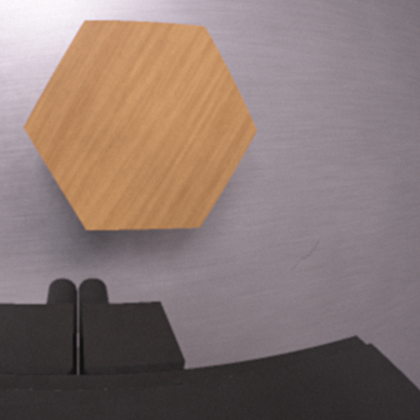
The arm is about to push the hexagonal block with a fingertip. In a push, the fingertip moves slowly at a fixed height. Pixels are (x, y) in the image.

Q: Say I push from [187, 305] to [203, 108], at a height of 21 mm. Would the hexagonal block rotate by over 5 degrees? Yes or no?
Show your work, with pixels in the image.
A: In the image, it goes mostly up.
The center of mass is at [137, 124]. Projected to the push's height, it's at [142, 125].
The push's line passes right of the center of mass.
Pushing up, right of the center of mass, turns it counterclockwise.
Answer: Yes
